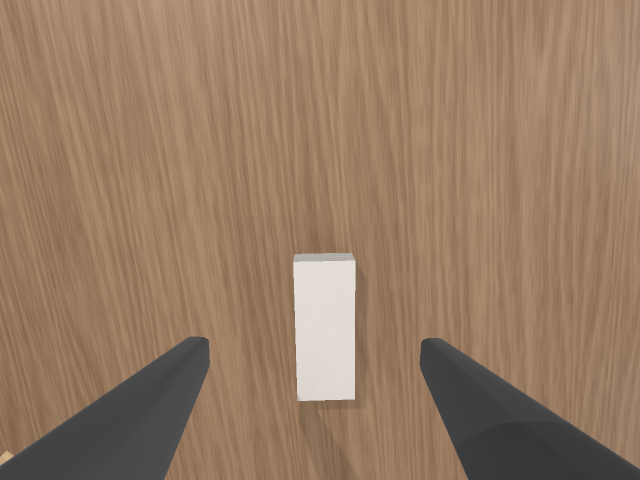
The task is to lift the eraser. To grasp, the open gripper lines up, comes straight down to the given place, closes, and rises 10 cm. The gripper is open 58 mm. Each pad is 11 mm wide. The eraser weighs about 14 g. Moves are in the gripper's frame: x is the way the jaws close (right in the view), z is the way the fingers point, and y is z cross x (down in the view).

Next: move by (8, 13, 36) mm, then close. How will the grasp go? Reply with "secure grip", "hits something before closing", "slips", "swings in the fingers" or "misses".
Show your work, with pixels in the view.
Open fingertips: (257, 337) and (410, 338)
Their height above the table: 19 mm
Way in: clear.
Between the pads: nothing. They close 6 mm short of it.
Answer: misses
